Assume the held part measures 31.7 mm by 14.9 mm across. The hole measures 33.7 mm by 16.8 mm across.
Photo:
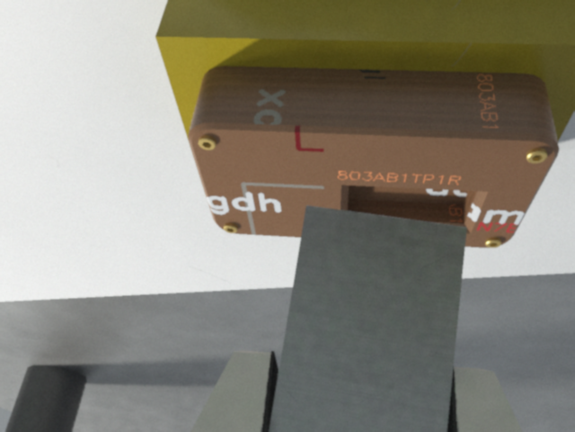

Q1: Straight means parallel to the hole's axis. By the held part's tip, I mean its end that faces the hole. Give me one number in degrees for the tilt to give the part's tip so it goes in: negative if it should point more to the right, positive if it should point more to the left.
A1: +7°
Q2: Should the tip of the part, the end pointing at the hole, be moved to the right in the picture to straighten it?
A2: No
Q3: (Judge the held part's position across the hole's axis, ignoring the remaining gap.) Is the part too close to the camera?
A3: Yes.
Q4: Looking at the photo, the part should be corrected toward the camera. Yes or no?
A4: No
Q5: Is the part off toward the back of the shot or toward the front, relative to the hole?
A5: Toward the front
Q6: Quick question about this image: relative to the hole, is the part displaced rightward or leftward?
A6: It's displaced leftward.
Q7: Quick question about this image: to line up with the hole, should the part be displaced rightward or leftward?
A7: It should be displaced rightward.
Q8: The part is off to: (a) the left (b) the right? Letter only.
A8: a
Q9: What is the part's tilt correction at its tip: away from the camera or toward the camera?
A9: The tip needs 19° away from the camera.
